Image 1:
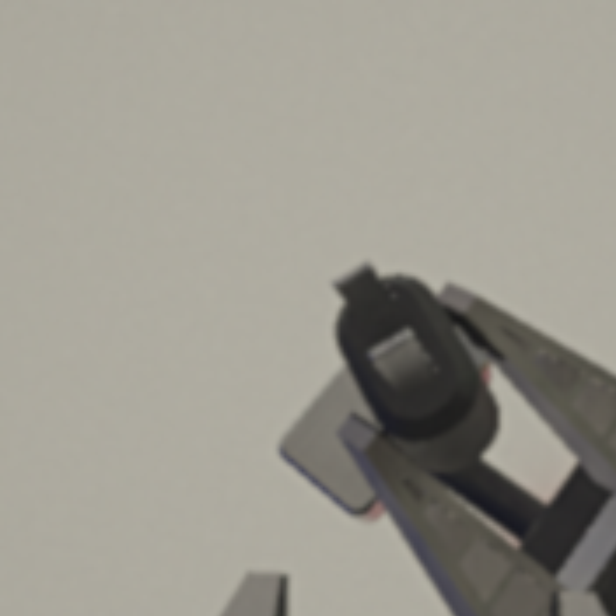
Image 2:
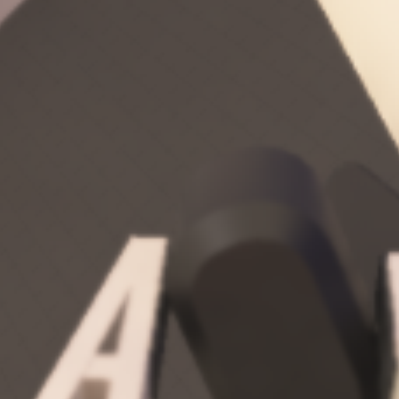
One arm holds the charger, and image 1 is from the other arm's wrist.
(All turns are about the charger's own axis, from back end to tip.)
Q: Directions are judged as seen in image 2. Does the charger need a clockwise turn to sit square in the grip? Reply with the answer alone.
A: Yes
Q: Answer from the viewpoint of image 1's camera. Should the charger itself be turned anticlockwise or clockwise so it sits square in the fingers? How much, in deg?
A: Anticlockwise, 25 degrees
